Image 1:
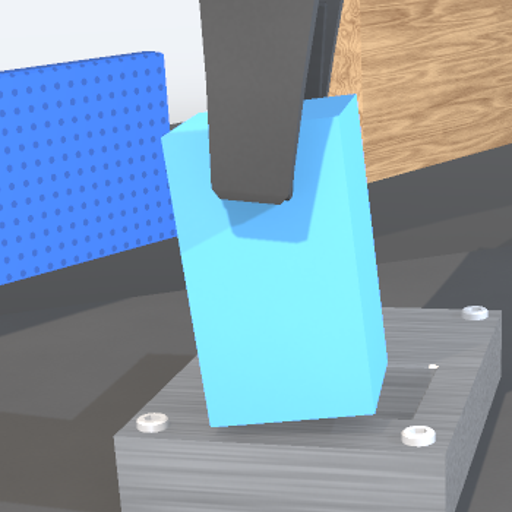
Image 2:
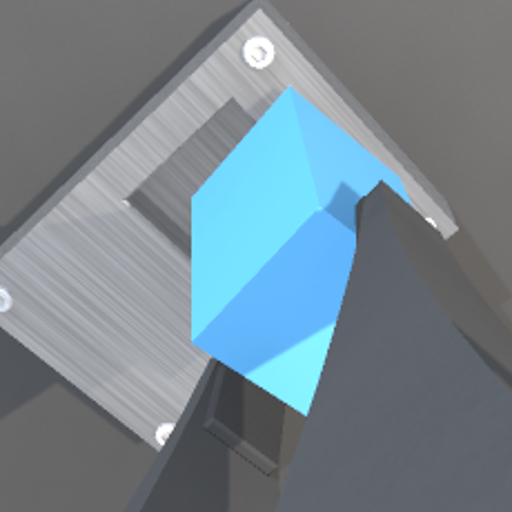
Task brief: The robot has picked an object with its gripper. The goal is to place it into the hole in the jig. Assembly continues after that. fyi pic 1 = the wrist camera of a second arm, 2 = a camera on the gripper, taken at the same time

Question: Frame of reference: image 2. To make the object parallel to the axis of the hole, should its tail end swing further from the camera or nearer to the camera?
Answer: nearer
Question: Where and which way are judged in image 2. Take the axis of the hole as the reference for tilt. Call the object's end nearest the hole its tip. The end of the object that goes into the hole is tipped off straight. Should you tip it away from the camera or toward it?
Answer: away
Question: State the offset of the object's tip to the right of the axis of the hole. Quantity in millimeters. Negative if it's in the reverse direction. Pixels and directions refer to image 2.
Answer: 12.9
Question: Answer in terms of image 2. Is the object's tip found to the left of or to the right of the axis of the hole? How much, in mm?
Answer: 12.9 mm right
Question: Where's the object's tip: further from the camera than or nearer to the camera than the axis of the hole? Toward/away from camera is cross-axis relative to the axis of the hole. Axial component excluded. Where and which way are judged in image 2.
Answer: nearer
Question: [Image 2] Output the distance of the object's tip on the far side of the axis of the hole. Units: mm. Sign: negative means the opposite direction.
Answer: -5.1
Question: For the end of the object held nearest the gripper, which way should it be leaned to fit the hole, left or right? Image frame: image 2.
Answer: left
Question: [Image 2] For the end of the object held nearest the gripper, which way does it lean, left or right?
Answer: right
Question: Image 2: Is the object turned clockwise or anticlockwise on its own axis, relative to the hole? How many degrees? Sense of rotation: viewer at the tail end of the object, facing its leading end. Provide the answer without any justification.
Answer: 6.5° anticlockwise
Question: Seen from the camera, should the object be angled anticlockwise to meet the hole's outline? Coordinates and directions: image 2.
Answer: No
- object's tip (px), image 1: x=303, y=393
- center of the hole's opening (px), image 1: x=346, y=387
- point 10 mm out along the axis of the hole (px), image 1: x=345, y=338
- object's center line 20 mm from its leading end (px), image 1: x=288, y=287
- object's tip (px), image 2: x=296, y=187
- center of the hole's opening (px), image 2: x=231, y=204
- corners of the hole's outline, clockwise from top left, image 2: x=125, y=200, x=232, y=100, x=336, y=207, x=230, y=297
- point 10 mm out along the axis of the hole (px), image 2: x=229, y=224
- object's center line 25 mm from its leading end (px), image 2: x=309, y=248
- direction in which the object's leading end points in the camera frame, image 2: [-0.10, -0.55, 0.83]
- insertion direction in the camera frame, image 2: [-0.04, -0.50, 0.86]
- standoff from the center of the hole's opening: 3.3 mm
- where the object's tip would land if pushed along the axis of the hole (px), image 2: x=295, y=181
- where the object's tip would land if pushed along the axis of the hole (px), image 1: x=303, y=409
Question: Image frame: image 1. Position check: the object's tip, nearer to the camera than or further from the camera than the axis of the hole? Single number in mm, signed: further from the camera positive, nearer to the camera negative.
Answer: -11.2
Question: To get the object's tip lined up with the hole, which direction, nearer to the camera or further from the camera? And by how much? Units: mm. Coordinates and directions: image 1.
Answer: 11.2 mm further
